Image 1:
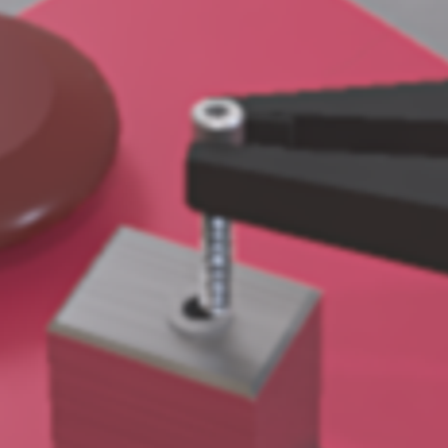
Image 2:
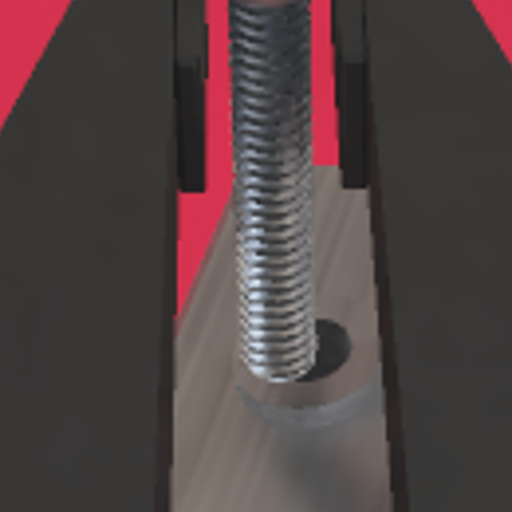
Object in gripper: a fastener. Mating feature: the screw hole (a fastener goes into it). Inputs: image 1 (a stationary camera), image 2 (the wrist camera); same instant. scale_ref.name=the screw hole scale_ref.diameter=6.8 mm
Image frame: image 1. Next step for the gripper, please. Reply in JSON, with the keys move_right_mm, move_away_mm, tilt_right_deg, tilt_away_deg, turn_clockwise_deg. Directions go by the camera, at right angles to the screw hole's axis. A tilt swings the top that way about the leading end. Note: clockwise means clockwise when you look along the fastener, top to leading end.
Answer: {"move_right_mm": -3.3, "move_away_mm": 2.5, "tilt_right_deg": 0, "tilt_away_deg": -9, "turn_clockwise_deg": 0}
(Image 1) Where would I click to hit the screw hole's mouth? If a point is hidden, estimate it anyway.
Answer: [199, 308]
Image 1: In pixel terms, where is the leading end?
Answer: [216, 305]
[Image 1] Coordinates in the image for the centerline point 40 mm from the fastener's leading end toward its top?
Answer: [216, 117]
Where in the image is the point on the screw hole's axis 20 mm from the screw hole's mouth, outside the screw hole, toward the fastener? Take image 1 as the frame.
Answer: [198, 227]
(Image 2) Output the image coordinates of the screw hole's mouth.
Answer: [309, 349]
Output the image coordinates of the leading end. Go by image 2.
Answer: [277, 356]
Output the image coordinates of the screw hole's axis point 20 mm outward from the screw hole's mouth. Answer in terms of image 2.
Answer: [264, 152]
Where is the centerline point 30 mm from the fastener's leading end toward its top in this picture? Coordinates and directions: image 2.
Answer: [269, 35]
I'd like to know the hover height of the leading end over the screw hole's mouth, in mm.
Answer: 3 mm
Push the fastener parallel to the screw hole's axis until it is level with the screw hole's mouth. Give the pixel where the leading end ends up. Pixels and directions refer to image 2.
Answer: [284, 386]
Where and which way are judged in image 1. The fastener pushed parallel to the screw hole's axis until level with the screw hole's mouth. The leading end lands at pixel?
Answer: [217, 318]
